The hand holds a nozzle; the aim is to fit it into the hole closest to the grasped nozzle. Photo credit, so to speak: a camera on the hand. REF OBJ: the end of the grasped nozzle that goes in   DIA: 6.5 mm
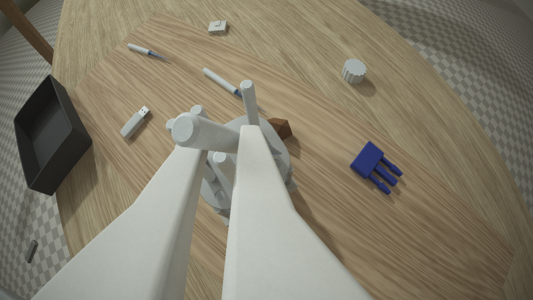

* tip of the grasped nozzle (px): (281, 153)
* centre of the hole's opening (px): (276, 163)
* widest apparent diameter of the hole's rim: 10 px
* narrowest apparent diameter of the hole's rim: 10 px
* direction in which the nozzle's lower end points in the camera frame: [0.28, 0.07, 0.96]
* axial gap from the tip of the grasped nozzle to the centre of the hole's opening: 22 mm
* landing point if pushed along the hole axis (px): (280, 165)
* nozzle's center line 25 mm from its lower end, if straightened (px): (281, 135)
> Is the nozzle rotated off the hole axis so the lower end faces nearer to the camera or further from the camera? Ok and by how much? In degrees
further, 18°
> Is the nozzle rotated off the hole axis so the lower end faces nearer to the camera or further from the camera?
further
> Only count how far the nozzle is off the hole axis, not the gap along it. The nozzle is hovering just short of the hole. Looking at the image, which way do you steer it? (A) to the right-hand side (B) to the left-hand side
B
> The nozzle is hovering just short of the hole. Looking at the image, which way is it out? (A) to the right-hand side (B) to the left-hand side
A
